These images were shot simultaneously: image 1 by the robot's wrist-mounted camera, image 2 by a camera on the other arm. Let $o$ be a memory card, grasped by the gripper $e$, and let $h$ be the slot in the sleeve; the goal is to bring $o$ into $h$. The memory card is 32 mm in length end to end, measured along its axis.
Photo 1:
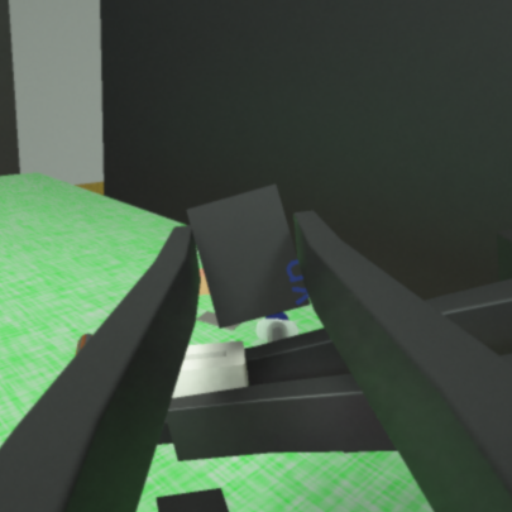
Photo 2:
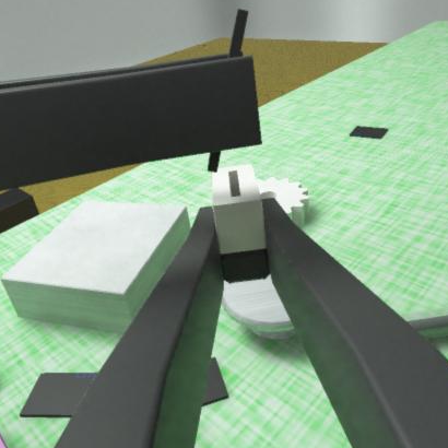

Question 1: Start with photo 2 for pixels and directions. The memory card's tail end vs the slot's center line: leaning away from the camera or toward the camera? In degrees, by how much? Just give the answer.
9° away

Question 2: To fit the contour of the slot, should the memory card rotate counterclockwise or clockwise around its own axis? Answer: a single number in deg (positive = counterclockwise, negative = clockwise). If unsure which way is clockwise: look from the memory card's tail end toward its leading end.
0

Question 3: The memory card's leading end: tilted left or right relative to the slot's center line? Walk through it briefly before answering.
Leading end at (212, 166)
30 mm back along its center line: (237, 32)
If it were straight, that would be at (191, 28)
The difference has a component of 46.0 px right
At about 4.68 px/mm, that's 46.0 / 4.68 = 9.8 mm
Its tail end leans asin(9.8 / 30) = 19° that way, so its leading end points left
Answer: Left

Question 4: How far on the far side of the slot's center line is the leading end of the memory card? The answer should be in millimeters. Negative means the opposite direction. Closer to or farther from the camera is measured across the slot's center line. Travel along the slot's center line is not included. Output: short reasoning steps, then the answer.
Photo 2: leading end at (212, 166), slot at (234, 182)
Photo 1: leading end at (264, 316), slot at (181, 357)
Let g be the gap along the axis, d the offset away from photo 2's camera, and s the offset to the right in photo 2
s ≈ -5.0 mm
In photo 2 it looks 4.4 mm out along the axis: 0.95 g + 0.3 d + 0.01 s = 4.4
In photo 1 it looks 22.8 mm across the axis (right is positive): -0.99 d + 0.15 s = 22.8
Solving: g = 12.2 mm, d = -23.8 mm
Answer: -23.8

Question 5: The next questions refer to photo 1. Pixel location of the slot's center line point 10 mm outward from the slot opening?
(175, 325)

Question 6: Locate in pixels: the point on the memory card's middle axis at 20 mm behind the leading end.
(243, 241)

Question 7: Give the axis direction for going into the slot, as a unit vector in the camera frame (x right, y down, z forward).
[0.13, 0.95, 0.28]

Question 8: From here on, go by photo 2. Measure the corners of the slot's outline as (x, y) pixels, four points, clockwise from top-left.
(228, 171), (237, 170), (241, 195), (230, 197)

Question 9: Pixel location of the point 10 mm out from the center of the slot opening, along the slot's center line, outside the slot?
(229, 149)

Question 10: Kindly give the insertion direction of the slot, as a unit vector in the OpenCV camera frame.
[0.14, 0.93, 0.35]

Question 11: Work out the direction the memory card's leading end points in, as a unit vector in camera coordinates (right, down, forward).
[-0.19, 0.96, 0.19]

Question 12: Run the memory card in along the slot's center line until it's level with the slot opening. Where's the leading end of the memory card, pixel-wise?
(219, 214)

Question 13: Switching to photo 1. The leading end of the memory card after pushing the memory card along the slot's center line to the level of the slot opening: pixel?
(269, 358)
